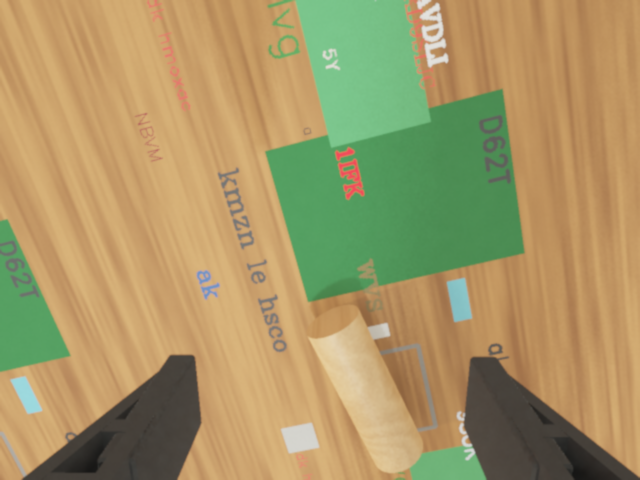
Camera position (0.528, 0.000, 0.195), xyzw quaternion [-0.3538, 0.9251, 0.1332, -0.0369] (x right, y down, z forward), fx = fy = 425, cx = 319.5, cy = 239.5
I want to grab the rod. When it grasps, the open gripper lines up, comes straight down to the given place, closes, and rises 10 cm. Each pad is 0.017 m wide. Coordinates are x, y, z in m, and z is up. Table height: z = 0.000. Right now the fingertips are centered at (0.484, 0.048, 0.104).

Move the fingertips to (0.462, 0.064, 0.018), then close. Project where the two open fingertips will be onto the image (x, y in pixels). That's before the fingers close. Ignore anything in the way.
(271, 326) and (415, 327)

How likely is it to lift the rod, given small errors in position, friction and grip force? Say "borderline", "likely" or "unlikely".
borderline

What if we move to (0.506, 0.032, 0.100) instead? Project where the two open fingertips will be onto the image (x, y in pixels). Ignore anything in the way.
(172, 285) and (448, 286)

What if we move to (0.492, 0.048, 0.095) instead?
(186, 352) and (435, 354)

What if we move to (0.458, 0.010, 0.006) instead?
(358, 242) and (502, 242)

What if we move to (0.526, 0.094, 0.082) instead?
(23, 362) and (236, 364)
